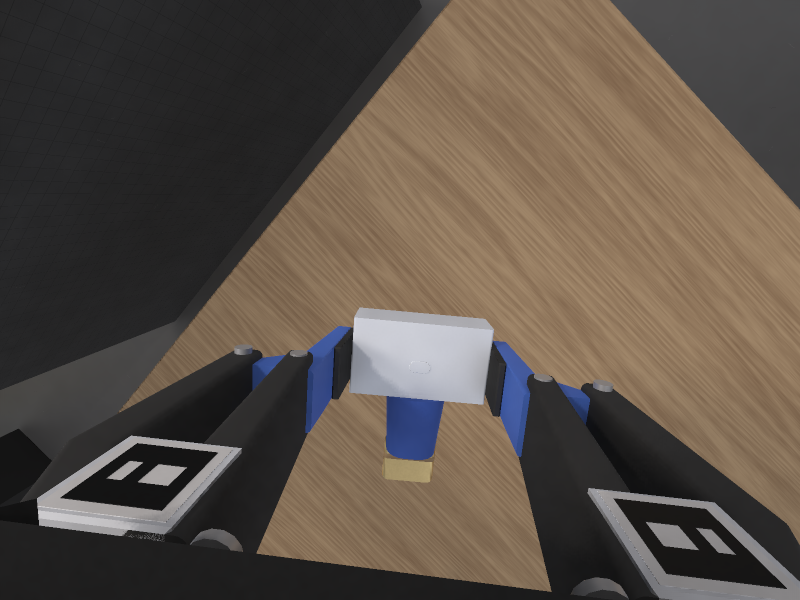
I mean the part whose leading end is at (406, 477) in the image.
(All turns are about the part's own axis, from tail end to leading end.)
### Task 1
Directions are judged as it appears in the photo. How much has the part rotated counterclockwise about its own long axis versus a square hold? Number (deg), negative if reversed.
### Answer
3.4

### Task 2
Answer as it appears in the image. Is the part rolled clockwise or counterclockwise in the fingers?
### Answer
Counterclockwise
